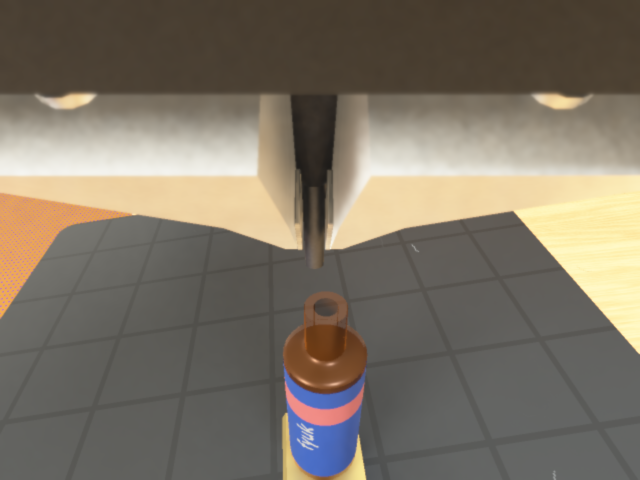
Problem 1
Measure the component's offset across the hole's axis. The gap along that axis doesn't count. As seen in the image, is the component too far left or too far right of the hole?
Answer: Too far left
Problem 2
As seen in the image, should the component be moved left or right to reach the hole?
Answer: Right
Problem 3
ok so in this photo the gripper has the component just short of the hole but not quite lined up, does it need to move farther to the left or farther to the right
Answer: farther to the right
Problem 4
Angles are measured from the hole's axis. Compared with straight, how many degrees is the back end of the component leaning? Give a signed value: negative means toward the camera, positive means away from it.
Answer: +8°
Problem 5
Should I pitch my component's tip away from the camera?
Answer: Yes.
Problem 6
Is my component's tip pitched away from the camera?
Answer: No.
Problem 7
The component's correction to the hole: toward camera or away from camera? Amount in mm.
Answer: Away from camera, 2 mm.
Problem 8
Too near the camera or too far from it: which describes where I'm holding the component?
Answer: Too near the camera.
